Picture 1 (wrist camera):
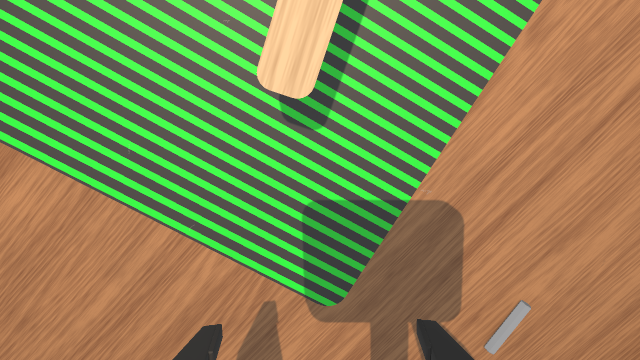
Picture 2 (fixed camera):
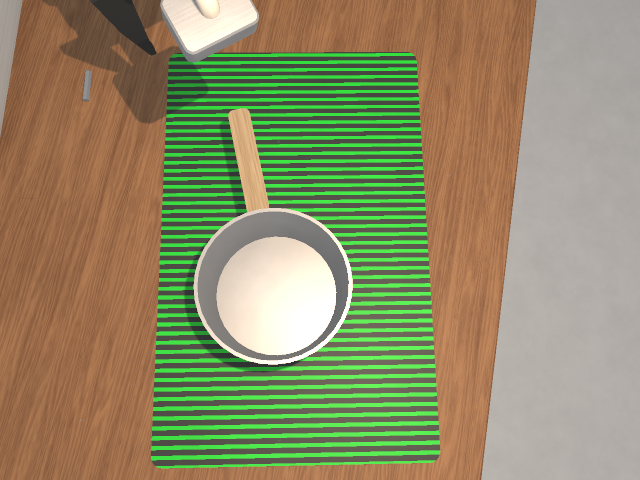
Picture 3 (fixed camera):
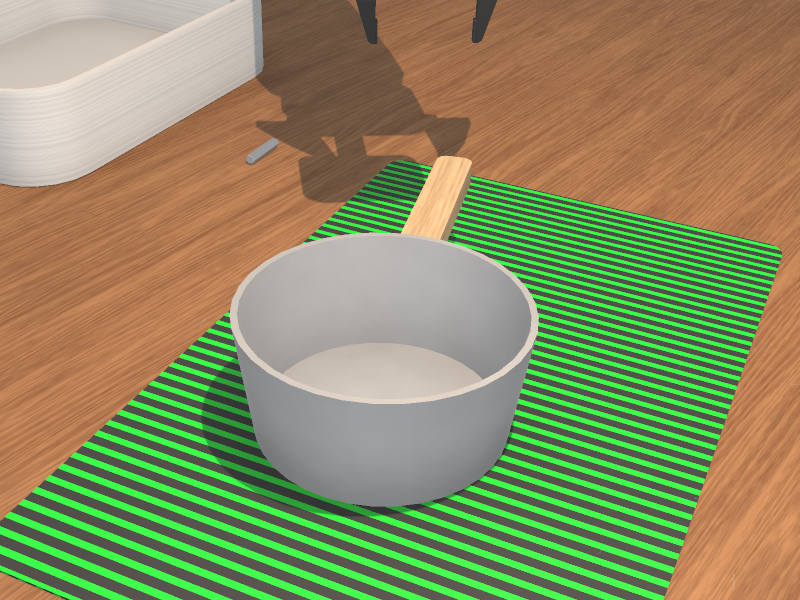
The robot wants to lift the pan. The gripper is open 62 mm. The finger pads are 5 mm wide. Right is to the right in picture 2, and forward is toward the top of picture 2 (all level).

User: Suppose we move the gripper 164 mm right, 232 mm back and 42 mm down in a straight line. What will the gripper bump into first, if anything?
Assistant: Nothing
